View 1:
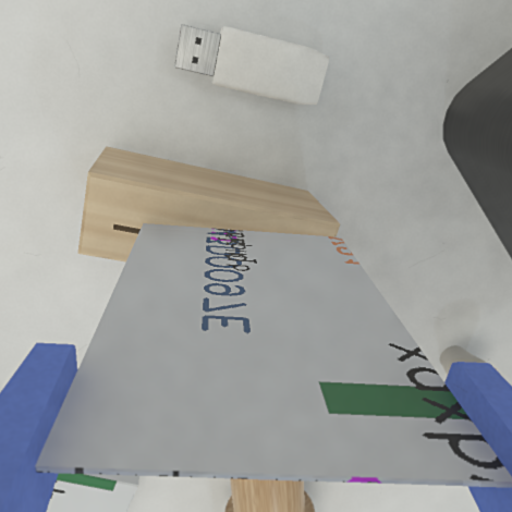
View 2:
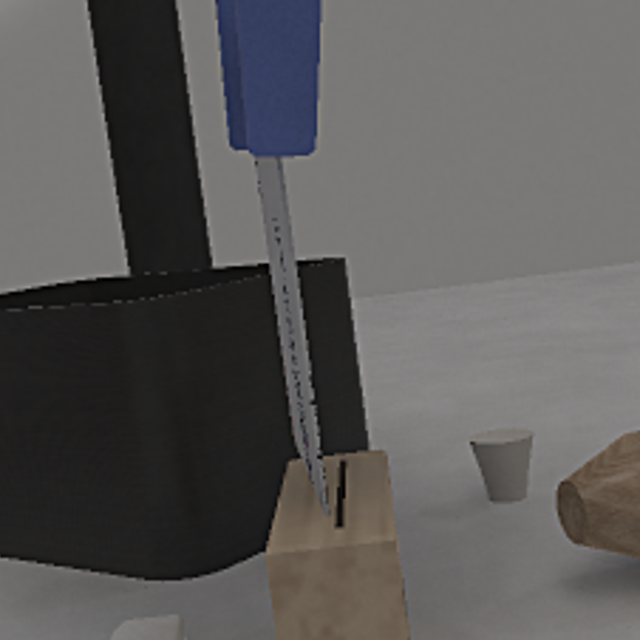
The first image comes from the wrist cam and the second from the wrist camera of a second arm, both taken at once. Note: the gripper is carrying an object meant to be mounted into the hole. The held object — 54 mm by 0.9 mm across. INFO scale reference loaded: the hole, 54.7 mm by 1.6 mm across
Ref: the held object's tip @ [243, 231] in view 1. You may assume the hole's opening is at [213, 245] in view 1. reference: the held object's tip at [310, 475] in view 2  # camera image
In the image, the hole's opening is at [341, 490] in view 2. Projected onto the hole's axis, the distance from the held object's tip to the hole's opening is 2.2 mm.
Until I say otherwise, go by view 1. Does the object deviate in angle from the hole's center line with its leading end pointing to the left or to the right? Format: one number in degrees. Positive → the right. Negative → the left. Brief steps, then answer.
Leading end at [243, 231]
50 mm back along its center line: [258, 321]
If it were straight, that would be at [279, 324]
The difference has a component of 19.8 px to the left
At about 5.58 px/mm, that's 19.8 / 5.58 = 3.5 mm
Its back end leans asin(3.5 / 50) = 4° that way, so its leading end points to the right
Answer: 4

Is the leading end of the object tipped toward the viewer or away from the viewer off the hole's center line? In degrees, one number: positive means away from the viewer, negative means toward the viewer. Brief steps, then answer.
If it were straight, the object would be seen about 21° from end-on
It's seen about 19° from end-on
Its back end leans 21 - 19 = 2° toward the viewer, so its leading end points away from the viewer
Answer: 2

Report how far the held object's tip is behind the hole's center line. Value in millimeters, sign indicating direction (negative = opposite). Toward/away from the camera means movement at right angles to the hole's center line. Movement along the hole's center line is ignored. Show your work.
View 1: leading end at [243, 231], hole at [213, 245]
View 2: leading end at [310, 475], hole at [341, 490]
Let g be the gap along the axis, d the offset away from view 1's camera, and s the offset to the right in view 1
s ≈ 9.1 mm
In view 1 it looks -1.9 mm out along the axis: 0.36 g + 0.93 d - 0.08 s = -1.9
In view 2 it looks 3.9 mm out along the axis: 0.97 g + 0.11 d + 0.22 s = 3.9
Solving: g = 2.2 mm, d = -2.1 mm
Answer: -2.1

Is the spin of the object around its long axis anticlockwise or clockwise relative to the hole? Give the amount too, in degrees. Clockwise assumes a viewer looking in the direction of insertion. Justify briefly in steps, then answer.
Across its leading end, its midline runs from [148, 225] to [335, 238]
Matched to the hole, that would run from [149, 211] to [332, 251]
So it's rolled about 9° anticlockwise
Answer: anticlockwise, 9 deg
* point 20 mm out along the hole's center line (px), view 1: [219, 274]
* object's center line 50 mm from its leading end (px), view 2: [277, 238]
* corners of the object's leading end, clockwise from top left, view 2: [295, 442], [299, 442], [329, 514], [324, 515]
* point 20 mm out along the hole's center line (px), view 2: [328, 393]
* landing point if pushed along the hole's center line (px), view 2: [312, 485]
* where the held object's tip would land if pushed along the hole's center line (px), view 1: [242, 229]

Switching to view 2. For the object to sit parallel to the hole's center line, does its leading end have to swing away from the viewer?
no

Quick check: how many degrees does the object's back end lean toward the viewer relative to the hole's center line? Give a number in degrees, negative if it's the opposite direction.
5
